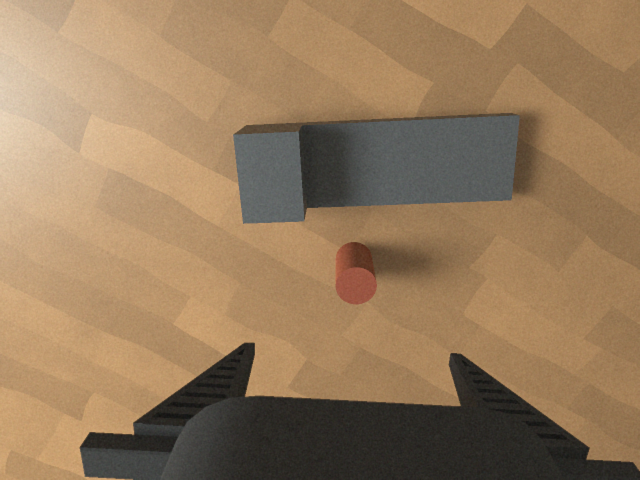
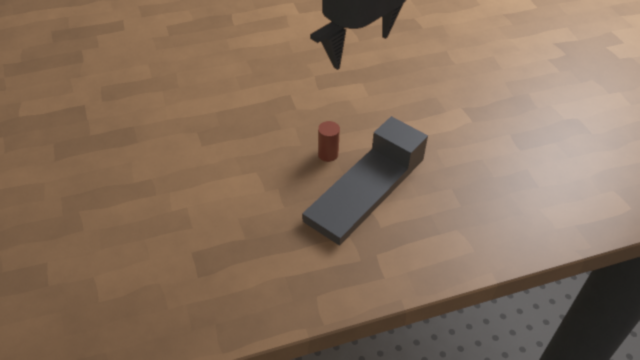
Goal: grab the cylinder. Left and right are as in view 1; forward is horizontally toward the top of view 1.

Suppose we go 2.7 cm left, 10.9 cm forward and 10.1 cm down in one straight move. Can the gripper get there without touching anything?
Yes
